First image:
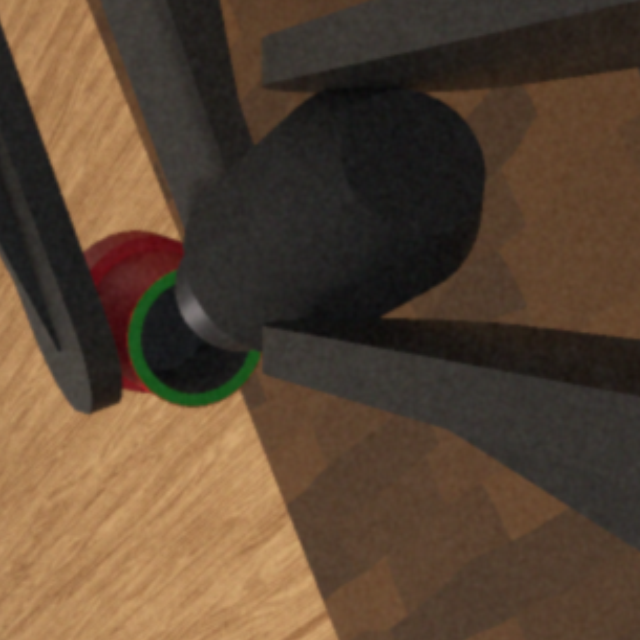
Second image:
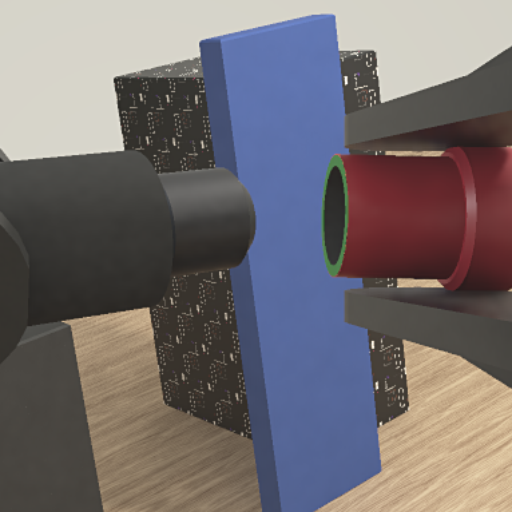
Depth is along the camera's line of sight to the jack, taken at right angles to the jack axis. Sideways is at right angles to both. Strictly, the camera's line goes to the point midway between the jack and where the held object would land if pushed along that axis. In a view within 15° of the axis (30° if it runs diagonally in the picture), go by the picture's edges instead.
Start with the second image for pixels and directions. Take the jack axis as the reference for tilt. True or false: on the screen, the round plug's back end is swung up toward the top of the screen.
False
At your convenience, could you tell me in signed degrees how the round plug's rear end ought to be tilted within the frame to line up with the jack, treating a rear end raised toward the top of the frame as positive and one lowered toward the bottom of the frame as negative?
+7°
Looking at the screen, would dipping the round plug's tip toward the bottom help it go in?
Yes
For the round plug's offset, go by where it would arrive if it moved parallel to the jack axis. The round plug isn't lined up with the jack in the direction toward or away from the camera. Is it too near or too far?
Too near
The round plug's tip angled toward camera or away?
away
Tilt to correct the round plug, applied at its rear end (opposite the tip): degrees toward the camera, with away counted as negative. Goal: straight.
-22°
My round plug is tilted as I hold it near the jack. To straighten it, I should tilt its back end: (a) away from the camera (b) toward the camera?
a
